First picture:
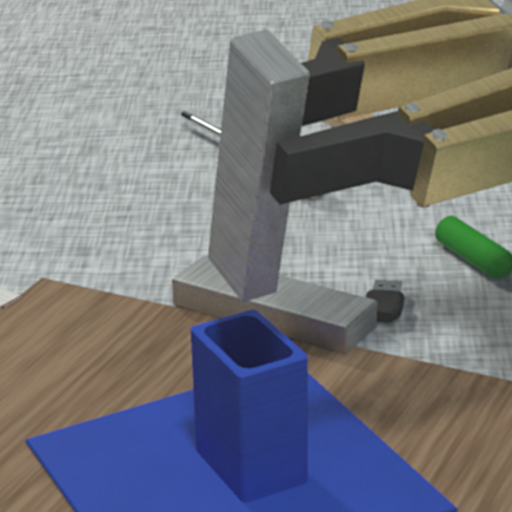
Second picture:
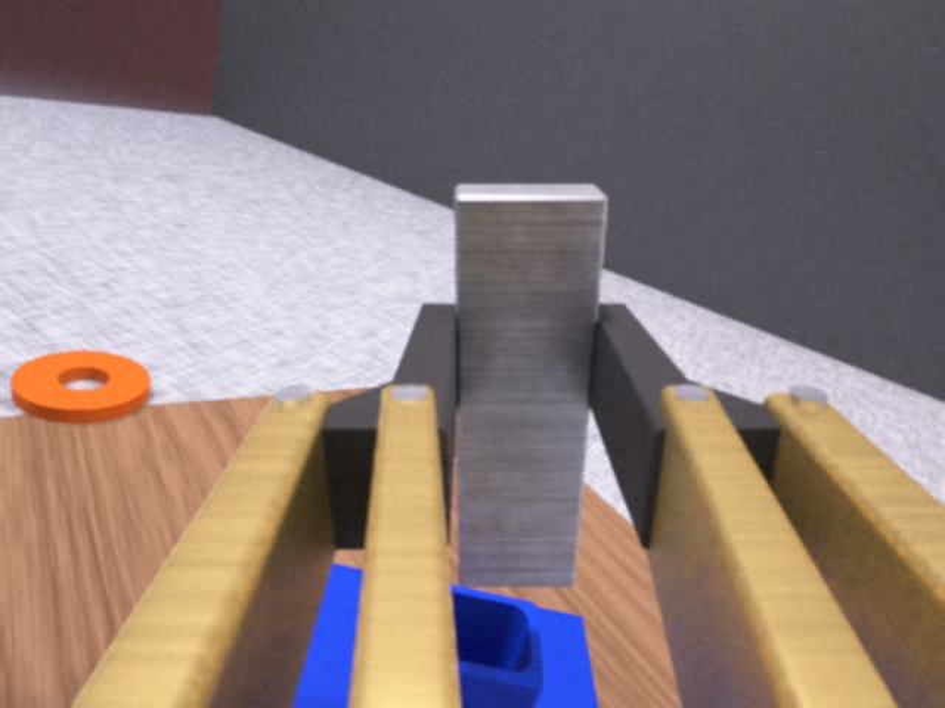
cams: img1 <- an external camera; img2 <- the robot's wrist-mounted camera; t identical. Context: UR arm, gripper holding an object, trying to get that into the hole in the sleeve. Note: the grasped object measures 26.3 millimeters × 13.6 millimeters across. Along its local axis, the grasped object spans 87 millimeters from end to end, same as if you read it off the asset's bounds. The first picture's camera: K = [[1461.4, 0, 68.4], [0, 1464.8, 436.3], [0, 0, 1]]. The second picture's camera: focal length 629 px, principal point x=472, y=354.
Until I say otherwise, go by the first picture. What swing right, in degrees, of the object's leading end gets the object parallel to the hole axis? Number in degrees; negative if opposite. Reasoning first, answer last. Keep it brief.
Leading end at x=241, y=274
50 mm back along its center line: x=256, y=155
If it were straight, that would be at x=237, y=137
The difference has a component of 18.2 px right
At about 3.13 px/mm, that's 18.2 / 3.13 = 5.8 mm
Its upper end leans asin(5.8 / 50) = 7° that way, so its leading end points left
So: 7

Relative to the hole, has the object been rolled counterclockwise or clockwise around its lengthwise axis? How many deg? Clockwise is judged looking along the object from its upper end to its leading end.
Counterclockwise, 1 degree

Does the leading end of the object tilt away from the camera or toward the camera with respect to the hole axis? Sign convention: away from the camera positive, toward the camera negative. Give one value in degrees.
13

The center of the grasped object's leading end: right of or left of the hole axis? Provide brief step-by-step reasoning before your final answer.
Leading end at x=241, y=274, hole at x=247, y=341
Gap along the axis ≈ 22.8 mm
Pushed straight in, it lands at x=243, y=332
Its miss has a component of 4.4 px left
Scale that way ≈ 2.87 px/mm
Offset = 4.4 / 2.87 = 1.5 mm
So: Left

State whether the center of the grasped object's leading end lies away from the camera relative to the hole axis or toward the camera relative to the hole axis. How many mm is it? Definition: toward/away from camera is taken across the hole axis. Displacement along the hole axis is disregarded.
Away, 6.2 mm

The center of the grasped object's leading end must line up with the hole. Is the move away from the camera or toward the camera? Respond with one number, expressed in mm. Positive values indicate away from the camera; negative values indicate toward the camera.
-6.2
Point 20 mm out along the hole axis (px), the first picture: x=246, y=290
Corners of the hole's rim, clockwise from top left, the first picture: x=199, y=328, x=251, y=313, x=298, y=354, x=243, y=371
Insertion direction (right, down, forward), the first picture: [0.09, 0.83, 0.55]
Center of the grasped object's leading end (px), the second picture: x=515, y=567
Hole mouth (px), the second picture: x=465, y=626
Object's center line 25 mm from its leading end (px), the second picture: x=518, y=478
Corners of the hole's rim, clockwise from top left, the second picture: x=404, y=581, x=527, y=607, x=533, y=675, x=394, y=647
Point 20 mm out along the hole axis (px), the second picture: x=486, y=566
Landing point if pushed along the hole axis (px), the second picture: x=489, y=635
